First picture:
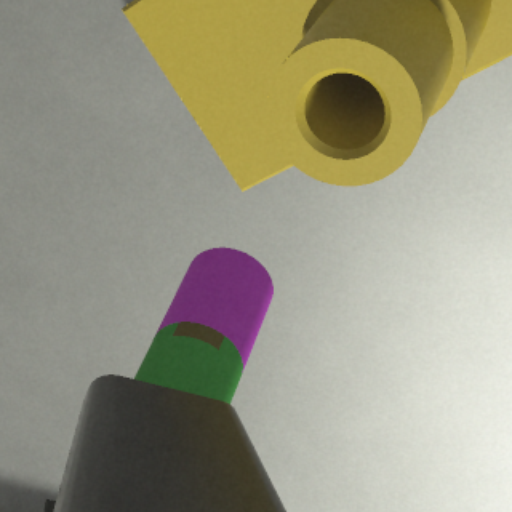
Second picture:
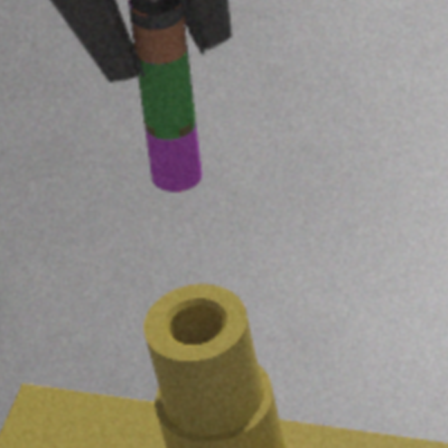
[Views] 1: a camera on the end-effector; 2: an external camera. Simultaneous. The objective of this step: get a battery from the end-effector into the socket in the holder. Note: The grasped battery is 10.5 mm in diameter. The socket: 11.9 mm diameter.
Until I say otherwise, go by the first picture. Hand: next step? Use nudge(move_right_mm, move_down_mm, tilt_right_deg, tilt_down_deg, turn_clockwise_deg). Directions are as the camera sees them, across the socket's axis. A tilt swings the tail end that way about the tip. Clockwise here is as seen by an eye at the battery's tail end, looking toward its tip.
nudge(2.0, -2.9, -3, -7, 0)
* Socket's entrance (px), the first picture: (342, 114)
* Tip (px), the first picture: (231, 281)
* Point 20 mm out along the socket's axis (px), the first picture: (305, 174)
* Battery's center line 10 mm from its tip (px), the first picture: (207, 335)
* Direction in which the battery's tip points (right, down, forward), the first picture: [0.34, -0.66, 0.67]
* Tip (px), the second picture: (177, 178)
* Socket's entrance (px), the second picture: (195, 321)
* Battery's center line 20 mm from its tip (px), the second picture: (167, 99)
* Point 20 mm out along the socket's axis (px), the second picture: (179, 259)
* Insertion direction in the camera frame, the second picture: [0.02, 0.62, 0.79]
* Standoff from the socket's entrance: 44 mm
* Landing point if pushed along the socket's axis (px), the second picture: (211, 320)
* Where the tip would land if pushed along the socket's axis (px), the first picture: (326, 130)
